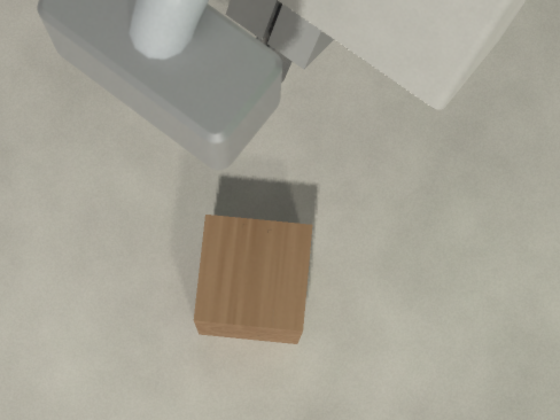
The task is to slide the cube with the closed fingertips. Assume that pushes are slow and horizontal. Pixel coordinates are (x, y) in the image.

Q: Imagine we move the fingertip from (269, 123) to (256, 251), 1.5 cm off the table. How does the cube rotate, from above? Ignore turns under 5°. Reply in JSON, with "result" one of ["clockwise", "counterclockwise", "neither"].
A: {"result": "neither"}

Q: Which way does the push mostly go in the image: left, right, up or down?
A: down
